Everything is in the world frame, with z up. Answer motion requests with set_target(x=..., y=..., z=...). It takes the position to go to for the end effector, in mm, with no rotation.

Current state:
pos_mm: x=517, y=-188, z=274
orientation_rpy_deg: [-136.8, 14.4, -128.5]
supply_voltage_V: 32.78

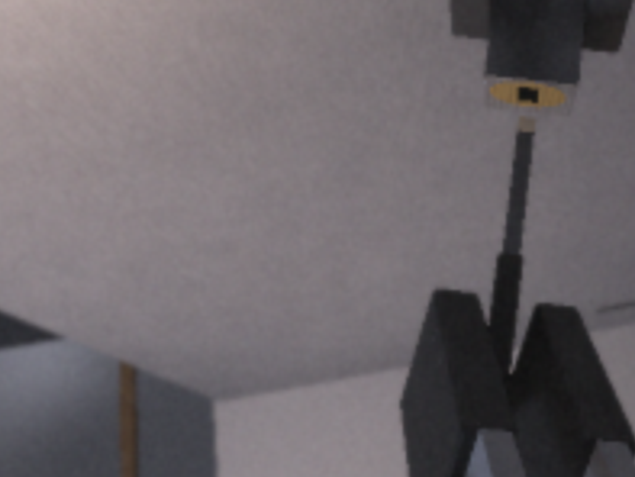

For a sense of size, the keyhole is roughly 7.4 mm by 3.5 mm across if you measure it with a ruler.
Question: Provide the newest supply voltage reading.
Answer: 32.78 V

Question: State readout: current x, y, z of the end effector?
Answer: x=517, y=-188, z=274
